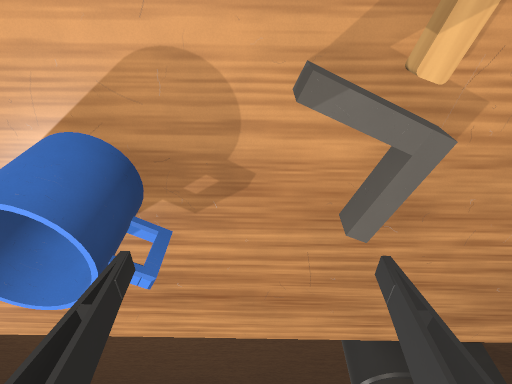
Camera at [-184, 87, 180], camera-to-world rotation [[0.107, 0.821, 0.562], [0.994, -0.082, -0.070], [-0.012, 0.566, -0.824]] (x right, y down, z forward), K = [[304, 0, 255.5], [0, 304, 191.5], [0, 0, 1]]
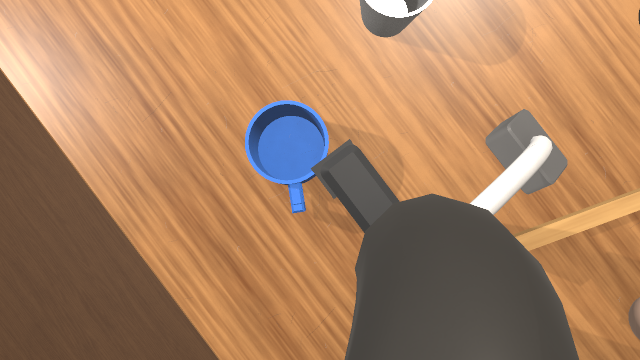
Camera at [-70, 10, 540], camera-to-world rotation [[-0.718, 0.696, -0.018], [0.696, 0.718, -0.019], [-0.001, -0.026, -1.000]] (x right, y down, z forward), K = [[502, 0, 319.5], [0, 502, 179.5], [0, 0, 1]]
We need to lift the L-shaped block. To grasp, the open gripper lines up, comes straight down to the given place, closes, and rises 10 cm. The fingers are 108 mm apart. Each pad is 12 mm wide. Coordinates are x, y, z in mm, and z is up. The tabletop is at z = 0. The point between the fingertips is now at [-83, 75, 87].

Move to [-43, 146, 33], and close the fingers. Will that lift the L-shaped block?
No

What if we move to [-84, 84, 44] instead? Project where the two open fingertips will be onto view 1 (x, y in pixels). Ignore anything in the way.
[175, 199] and [369, 203]

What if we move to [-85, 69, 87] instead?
[118, 258] and [364, 263]

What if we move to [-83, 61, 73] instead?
[116, 240] and [339, 244]

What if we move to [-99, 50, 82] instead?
[70, 229] and [319, 234]

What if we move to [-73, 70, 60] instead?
[149, 236] and [350, 239]

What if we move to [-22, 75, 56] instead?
[181, 290] and [351, 293]
